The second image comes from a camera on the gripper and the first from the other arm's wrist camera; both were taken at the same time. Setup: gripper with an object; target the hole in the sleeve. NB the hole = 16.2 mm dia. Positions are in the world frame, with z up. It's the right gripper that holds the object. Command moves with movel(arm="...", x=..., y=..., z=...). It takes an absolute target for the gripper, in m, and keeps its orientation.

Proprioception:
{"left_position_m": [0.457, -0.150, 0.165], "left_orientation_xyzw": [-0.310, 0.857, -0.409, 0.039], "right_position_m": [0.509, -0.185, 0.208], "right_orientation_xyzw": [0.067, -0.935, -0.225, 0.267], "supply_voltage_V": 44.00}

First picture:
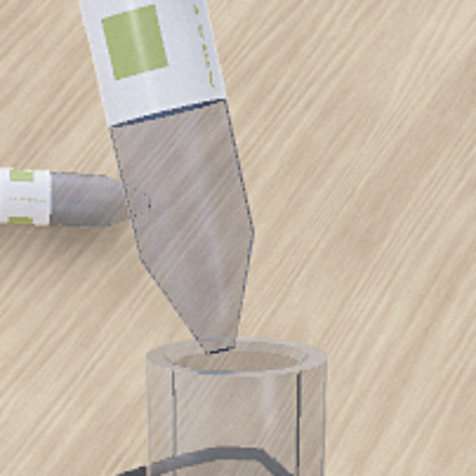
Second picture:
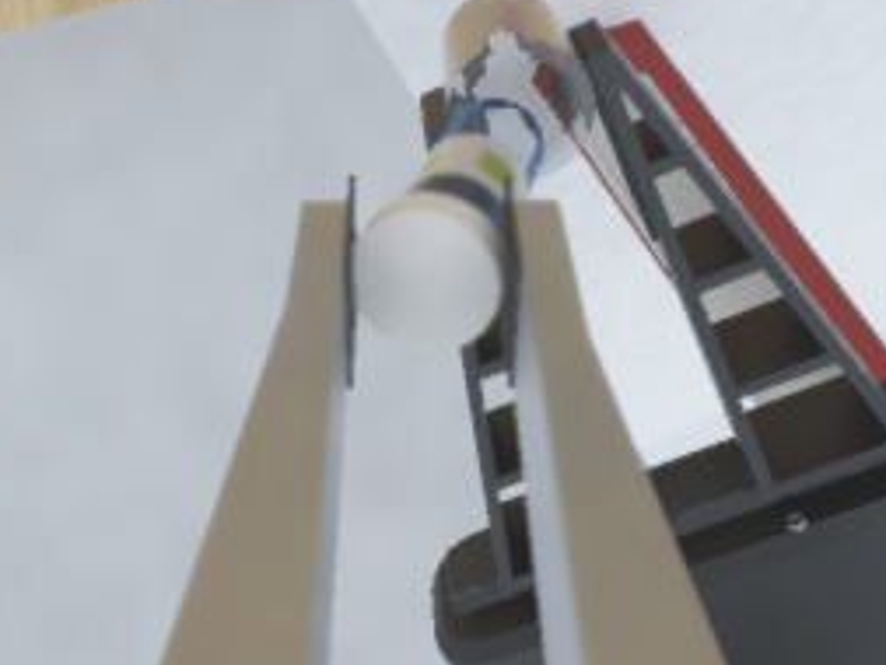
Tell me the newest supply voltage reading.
44.00 V
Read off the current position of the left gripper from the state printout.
[0.457, -0.150, 0.165]
